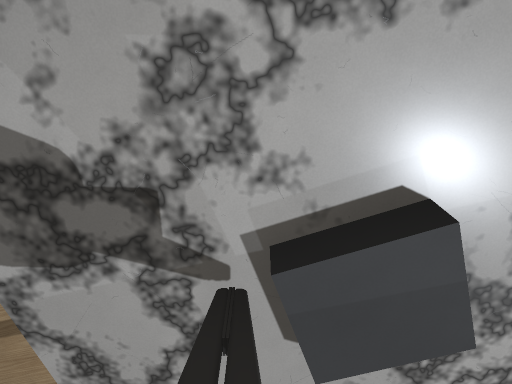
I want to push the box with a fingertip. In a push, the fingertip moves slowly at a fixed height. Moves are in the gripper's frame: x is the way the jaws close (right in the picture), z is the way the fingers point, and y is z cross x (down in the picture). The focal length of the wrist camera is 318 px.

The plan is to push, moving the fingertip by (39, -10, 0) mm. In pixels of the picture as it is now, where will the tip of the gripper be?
(329, 278)

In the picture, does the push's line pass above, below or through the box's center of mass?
Above it

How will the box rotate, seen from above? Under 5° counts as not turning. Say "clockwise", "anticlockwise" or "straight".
clockwise
